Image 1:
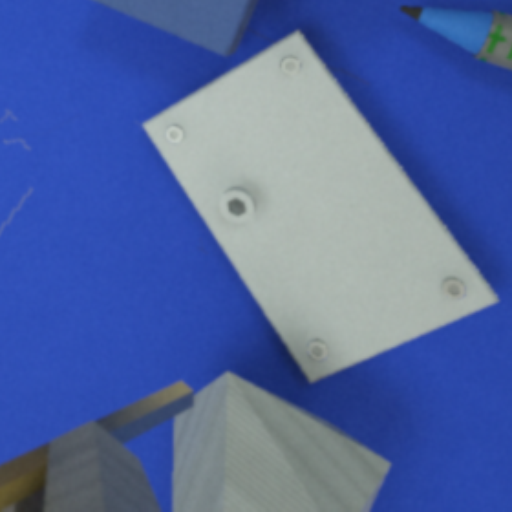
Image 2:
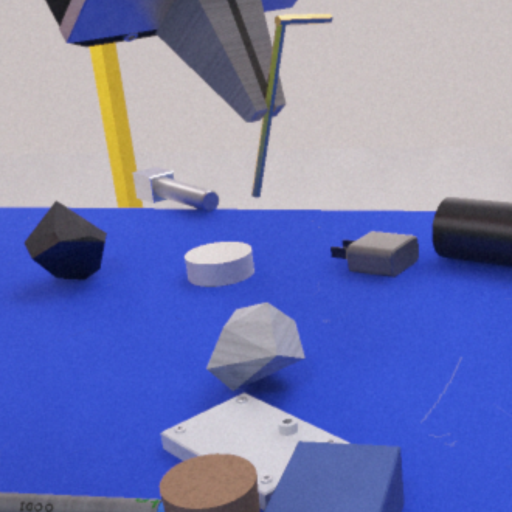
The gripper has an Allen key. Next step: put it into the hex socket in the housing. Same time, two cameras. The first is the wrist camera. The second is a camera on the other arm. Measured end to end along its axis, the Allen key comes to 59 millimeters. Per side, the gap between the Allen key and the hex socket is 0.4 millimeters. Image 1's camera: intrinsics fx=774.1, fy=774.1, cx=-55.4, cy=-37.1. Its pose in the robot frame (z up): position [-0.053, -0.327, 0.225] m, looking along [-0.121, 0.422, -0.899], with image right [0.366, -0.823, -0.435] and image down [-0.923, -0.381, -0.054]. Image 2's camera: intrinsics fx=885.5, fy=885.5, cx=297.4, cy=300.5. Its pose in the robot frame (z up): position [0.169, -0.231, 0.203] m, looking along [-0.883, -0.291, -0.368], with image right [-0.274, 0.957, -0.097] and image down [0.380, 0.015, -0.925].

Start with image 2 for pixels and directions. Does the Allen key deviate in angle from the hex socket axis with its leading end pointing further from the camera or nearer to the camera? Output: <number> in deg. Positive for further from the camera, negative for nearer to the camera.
9
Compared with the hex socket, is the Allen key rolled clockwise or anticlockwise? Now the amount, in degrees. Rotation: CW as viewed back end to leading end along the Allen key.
Unclear from this view: probably between 7° clockwise and 21° anticlockwise. I'd look again from closer, or from another side.
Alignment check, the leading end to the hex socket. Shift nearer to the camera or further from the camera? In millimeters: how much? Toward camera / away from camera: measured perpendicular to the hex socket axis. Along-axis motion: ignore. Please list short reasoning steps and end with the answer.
Image 2: leading end at (255, 196), hex socket at (287, 421)
Image 1: leading end at (182, 395), hex socket at (236, 207)
Let g be the gap along the axis, d the offset away from image 2's camera, and s the offset to the right in image 2
s ≈ -1.9 mm
In image 2 it looks 74.9 mm out along the axis: 0.87 g + 0.49 d = 74.9
In image 1 it looks 22.4 mm out along the axis: 0.25 g + 0.92 d + 0.31 s = 22.4
Solving: g = 85.0 mm, d = 1.9 mm
So: Nearer, 1.9 mm
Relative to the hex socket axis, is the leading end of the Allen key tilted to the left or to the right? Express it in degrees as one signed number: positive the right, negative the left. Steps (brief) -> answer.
Leading end at (255, 196)
50 mm back along its center line: (277, 46)
If it were straight, that would be at (237, 40)
The difference has a component of 39.2 px to the right
At about 3.25 px/mm, that's 39.2 / 3.25 = 12.1 mm
Its back end leans asin(12.1 / 50) = 14° that way, so its leading end points to the left
So: -14
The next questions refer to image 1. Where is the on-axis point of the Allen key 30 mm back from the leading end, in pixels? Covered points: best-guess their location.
(47, 462)
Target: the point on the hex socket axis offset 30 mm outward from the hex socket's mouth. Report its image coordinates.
(220, 244)
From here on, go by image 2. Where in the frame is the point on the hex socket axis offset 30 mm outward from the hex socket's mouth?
(278, 346)
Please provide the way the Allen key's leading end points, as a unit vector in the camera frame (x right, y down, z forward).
[-0.16, 0.86, 0.49]
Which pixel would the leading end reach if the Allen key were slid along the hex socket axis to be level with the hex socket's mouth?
(282, 418)
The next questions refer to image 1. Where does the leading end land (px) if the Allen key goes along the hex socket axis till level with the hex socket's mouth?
(245, 219)
